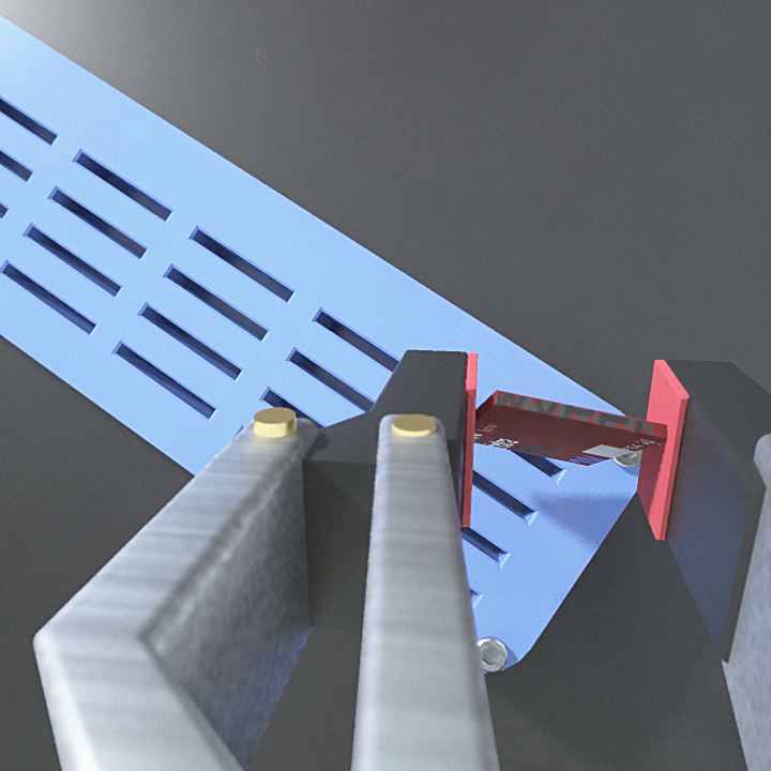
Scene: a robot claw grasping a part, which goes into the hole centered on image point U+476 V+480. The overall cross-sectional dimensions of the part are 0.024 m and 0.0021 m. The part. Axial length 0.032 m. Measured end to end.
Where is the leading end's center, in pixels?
(521, 446)
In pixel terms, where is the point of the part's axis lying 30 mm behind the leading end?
(578, 417)
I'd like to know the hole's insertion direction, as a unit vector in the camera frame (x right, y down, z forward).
[0.12, 0.08, 0.99]
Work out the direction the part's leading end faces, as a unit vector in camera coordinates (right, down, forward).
[-0.07, 0.22, 0.97]
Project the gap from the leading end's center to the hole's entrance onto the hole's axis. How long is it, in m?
Unclear when looking along the axis: probably 0.003 to 0.017 m. A side view would settle it.
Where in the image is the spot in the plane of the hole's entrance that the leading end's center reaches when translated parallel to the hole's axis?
(518, 446)
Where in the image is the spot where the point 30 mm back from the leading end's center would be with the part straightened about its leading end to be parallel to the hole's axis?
(536, 447)
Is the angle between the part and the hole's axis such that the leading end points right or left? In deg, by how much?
Left, 11 degrees
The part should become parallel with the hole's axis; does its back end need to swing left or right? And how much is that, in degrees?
Left, 11 degrees
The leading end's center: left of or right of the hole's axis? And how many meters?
Right, 0.008 m
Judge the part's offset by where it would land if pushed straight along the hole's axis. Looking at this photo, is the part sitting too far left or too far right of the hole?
It's sitting too far right.
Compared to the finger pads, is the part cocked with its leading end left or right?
Left
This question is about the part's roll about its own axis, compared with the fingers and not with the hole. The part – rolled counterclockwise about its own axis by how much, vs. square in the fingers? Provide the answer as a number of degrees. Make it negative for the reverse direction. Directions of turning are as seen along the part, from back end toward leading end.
-7
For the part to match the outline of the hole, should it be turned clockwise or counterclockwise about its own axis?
Clockwise
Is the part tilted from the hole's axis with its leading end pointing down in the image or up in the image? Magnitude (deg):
Down, 8 degrees
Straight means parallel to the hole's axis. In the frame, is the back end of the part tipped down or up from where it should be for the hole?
up
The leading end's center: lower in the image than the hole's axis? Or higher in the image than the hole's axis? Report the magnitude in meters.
Higher, 0.006 m
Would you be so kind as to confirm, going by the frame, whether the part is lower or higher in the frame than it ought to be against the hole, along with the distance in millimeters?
Higher, 6 mm
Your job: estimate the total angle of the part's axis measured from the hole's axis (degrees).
14 degrees
